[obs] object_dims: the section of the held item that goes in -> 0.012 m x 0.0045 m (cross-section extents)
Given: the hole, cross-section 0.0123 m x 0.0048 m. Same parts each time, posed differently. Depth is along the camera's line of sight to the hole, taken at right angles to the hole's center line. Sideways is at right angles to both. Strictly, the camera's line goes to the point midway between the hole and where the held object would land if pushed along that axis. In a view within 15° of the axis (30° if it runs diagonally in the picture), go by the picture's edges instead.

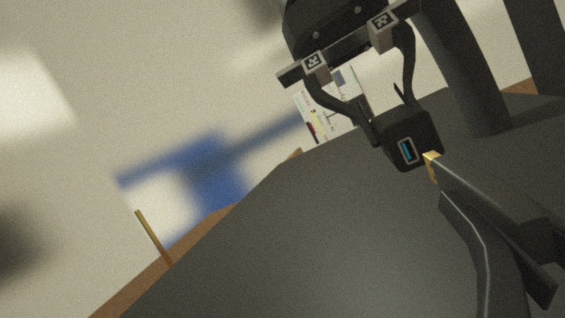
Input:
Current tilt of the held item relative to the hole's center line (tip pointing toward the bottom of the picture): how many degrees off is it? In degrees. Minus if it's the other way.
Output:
-1
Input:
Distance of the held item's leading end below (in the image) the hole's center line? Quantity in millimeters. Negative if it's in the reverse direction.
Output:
-3
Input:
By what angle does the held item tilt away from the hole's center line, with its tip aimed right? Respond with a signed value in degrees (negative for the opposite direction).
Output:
-2
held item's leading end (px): (431, 164)
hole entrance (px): (408, 150)
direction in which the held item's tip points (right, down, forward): [0.09, -0.30, 0.95]

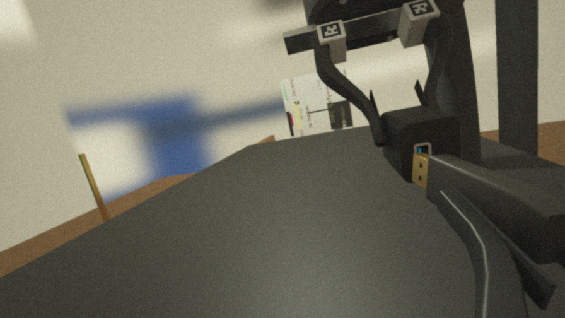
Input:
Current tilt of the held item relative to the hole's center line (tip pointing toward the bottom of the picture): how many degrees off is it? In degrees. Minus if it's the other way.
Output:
+2
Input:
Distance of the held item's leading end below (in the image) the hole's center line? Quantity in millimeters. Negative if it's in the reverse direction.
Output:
+1
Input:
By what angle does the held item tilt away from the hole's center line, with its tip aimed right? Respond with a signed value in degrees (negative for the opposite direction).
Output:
-10
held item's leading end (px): (417, 166)
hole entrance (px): (423, 158)
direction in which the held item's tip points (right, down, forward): [-0.08, -0.27, 0.96]

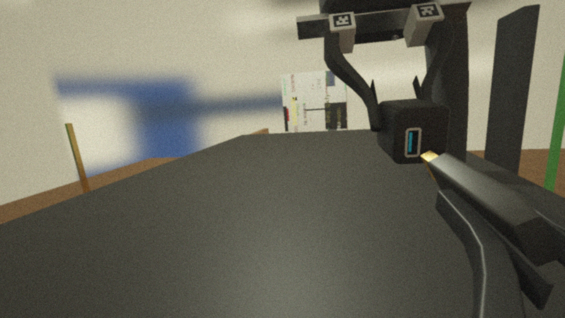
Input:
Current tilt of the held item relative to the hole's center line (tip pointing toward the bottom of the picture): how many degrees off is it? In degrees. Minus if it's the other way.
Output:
0
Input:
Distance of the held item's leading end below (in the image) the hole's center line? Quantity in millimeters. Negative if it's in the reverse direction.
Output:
+4
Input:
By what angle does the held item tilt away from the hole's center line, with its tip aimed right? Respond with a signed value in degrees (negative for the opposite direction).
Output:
0
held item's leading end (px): (431, 164)
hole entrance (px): (412, 142)
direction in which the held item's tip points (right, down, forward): [0.09, -0.30, 0.95]

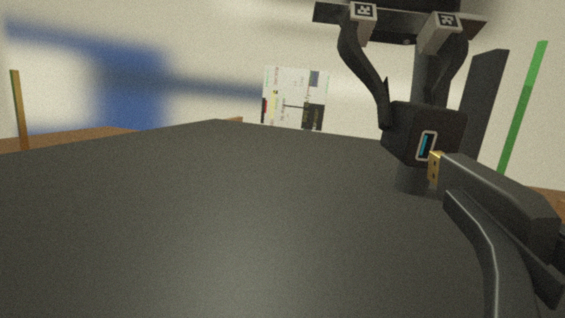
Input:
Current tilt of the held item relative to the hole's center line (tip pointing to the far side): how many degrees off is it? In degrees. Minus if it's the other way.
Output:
+4
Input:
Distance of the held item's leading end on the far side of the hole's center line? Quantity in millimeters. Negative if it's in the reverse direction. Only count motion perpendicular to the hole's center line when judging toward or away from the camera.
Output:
-2
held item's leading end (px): (433, 164)
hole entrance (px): (426, 146)
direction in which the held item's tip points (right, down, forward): [0.09, -0.30, 0.95]

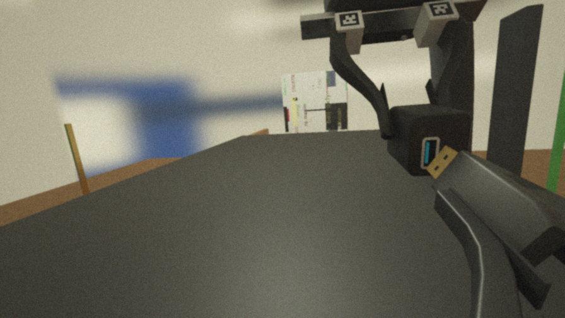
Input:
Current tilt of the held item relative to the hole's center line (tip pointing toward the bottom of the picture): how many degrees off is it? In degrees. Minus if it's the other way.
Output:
-5
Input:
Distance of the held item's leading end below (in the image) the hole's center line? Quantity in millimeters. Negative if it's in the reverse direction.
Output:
0
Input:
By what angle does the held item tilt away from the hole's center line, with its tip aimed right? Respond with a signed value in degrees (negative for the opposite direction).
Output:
+2
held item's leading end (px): (439, 159)
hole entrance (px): (430, 153)
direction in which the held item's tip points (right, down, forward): [0.13, -0.37, 0.92]

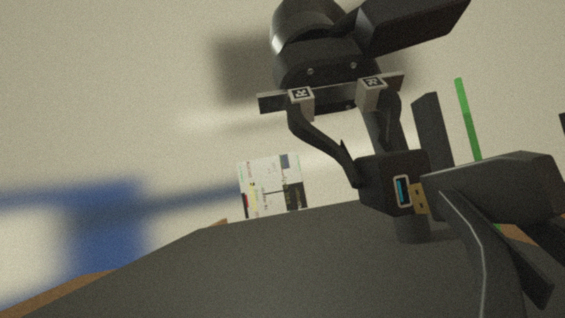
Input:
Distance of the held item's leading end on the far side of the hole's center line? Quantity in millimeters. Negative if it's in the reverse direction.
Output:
+1
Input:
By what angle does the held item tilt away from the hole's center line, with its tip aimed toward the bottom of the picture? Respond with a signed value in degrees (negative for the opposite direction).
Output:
+11
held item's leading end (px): (416, 198)
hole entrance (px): (403, 191)
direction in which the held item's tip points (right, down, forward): [-0.09, 0.23, 0.97]

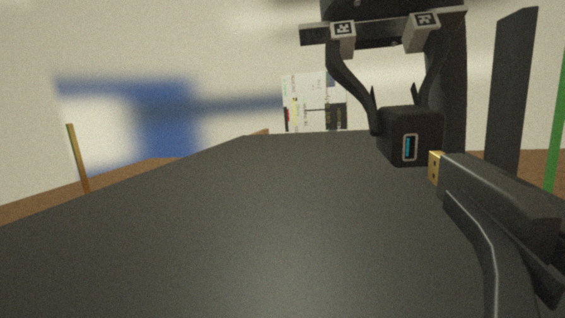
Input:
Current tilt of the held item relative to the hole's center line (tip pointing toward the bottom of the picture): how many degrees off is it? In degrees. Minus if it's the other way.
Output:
0
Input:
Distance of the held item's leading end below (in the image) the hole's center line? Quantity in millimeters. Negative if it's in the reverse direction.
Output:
0
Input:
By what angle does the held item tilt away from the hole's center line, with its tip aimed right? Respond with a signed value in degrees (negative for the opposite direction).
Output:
0
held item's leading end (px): (433, 164)
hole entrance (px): (410, 147)
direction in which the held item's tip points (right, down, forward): [0.09, -0.30, 0.95]

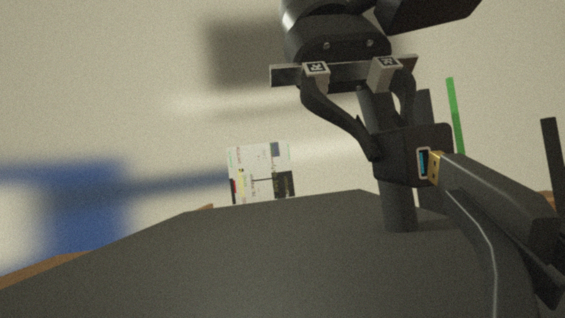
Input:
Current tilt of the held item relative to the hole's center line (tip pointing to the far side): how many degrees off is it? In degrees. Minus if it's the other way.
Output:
+12
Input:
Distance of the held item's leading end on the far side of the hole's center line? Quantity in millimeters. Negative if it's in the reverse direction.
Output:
-4
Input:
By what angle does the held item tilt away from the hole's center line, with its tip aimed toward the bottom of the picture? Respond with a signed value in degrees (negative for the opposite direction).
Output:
-17
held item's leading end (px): (433, 164)
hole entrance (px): (424, 162)
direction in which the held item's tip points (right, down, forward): [0.09, -0.30, 0.95]
